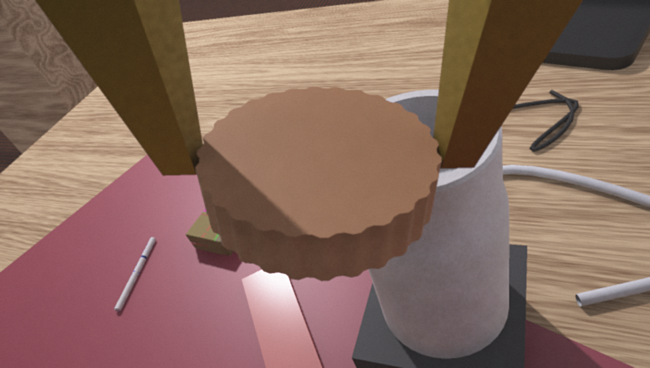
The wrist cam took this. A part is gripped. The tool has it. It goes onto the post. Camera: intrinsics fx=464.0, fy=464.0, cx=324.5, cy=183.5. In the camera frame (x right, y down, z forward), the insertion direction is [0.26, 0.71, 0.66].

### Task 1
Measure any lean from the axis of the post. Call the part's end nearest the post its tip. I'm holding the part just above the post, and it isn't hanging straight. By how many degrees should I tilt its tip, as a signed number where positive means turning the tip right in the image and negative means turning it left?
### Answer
14.5°
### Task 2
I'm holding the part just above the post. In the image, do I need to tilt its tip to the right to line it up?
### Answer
Yes
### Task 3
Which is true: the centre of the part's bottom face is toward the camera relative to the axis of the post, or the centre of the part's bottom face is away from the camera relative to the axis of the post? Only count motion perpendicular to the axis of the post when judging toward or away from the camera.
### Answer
Toward
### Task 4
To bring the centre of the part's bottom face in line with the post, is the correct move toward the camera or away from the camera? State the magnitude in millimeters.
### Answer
26.8 mm away
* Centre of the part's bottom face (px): (319, 189)
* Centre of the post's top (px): (415, 134)
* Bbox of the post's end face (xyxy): [340, 89, 498, 190]
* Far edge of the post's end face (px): (399, 94)
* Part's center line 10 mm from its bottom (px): (318, 157)
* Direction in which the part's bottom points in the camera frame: [0.01, 0.75, 0.66]
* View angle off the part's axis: 47.8 degrees
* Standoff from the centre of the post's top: 12.4 mm
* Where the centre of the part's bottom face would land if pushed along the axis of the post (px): (332, 222)
